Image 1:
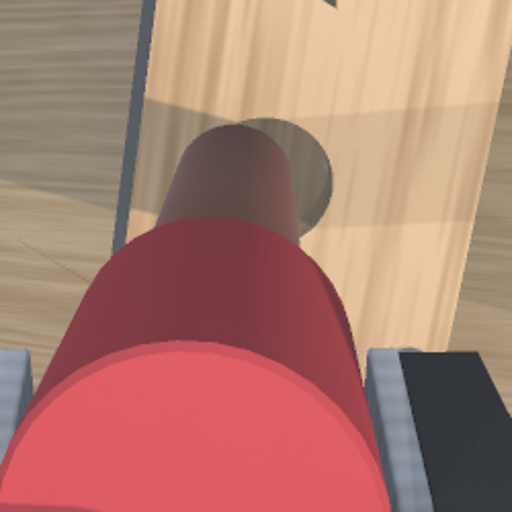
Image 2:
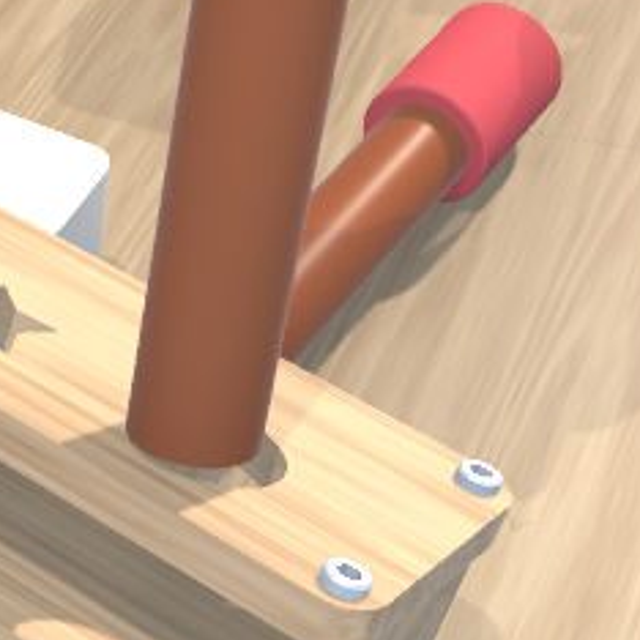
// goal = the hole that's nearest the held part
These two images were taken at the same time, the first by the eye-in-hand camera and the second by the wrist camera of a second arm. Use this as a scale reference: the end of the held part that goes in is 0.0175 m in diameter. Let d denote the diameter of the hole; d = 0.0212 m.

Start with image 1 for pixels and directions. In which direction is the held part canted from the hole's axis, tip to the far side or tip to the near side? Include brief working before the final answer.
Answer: Tip at (234, 181)
50 mm back along its center line: (221, 283)
If it were straight, that would be at (251, 351)
The difference has a component of 68.7 px to the near side
At about 8.53 px/mm, that's 68.7 / 8.53 = 8.1 mm
Its tail end leans asin(8.1 / 50) = 9° that way, so its tip points to the far side
Answer: Far side
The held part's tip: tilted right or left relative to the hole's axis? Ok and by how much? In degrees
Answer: Right, 3 degrees
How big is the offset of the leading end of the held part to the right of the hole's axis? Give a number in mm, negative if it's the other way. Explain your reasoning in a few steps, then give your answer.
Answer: Tip at (234, 181), hole at (263, 183)
Gap along the axis ≈ 2.5 mm
Pushed straight in, it lands at (233, 176)
Its miss has a component of 28.9 px left
Scale that way ≈ 6.55 px/mm
Offset = 28.9 / 6.55 = 4.4 mm
Answer: -4.4
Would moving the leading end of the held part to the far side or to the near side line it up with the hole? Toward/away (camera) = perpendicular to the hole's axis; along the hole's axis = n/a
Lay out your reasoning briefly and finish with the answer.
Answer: Image 1: tip at (234, 181), hole at (263, 183)
Image 2: tip at (193, 433), hole at (209, 442)
Let g be the gap along the axis, d the offset away from image 1's camera, and s the offset to the right in image 1
s ≈ -4.4 mm
In image 1 it looks -1.0 mm out along the axis: 0.37 g + 0.93 d + 0.03 s = -1.0
In image 2 it looks 0.3 mm out along the axis: 0.89 g - 0.03 d + 0.45 s = 0.3
Solving: g = 2.5 mm, d = -1.9 mm
Answer: Far side
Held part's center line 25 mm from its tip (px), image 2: (224, 255)
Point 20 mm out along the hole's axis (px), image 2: (260, 309)
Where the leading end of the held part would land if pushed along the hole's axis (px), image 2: (187, 450)
